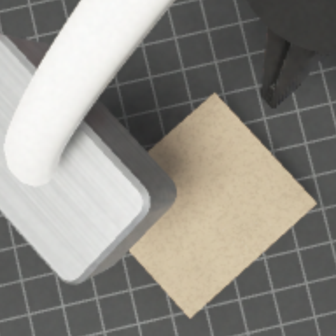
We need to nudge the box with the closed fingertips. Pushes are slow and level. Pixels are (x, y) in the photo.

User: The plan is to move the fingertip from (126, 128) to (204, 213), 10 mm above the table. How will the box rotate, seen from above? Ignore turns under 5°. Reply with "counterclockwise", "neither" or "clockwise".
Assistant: neither
